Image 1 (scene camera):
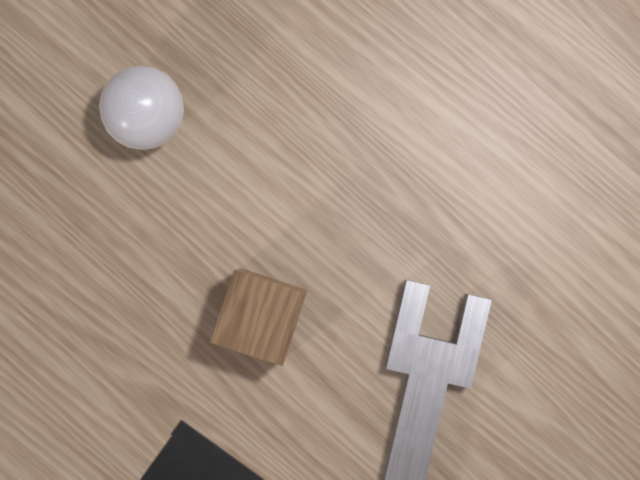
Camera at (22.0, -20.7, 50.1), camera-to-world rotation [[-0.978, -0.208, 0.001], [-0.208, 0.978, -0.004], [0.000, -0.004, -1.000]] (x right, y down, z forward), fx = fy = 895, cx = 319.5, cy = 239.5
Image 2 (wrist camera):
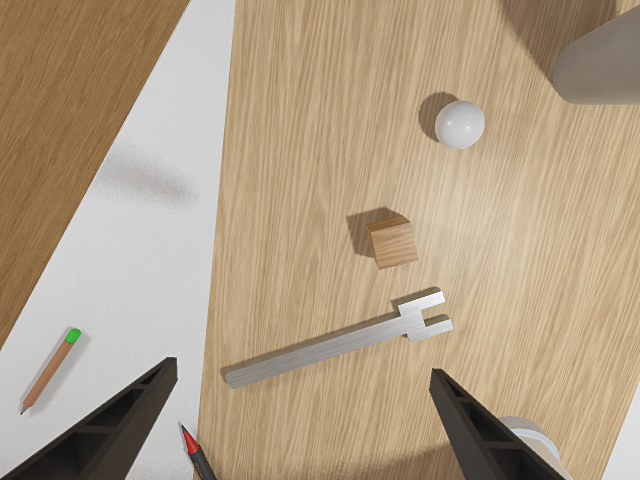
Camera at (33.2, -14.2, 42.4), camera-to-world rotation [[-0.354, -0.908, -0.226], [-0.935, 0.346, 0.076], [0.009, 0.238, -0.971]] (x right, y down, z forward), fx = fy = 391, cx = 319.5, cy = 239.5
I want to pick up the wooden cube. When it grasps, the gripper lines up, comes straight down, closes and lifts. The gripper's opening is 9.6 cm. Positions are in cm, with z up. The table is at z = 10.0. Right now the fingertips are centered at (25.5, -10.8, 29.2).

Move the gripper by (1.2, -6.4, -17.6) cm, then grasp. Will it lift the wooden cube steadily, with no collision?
No.

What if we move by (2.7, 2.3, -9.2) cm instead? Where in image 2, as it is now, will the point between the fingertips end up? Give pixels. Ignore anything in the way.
(257, 260)

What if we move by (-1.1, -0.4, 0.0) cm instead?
(324, 394)

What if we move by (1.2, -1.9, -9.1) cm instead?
(331, 260)

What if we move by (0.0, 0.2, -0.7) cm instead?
(300, 365)
